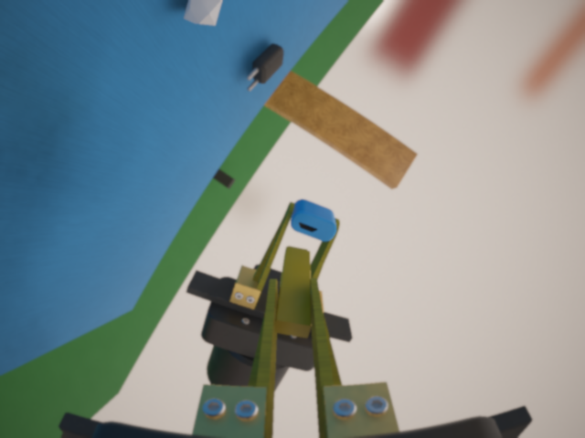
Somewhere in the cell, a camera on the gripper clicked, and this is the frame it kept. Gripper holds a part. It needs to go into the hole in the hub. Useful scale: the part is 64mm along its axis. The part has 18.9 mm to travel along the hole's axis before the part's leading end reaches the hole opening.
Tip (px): (297, 249)
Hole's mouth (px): (307, 227)
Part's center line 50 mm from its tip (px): (293, 305)
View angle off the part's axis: 27 degrees
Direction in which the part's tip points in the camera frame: [0.04, -0.36, 0.93]
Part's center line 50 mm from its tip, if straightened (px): (293, 314)
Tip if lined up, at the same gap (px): (307, 244)
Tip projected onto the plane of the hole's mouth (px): (298, 232)

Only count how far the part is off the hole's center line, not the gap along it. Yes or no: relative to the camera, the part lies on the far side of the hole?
Yes

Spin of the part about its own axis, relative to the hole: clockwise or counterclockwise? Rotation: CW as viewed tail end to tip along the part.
Counterclockwise

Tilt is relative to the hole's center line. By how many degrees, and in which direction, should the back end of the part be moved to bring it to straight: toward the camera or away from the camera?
5°, away from the camera
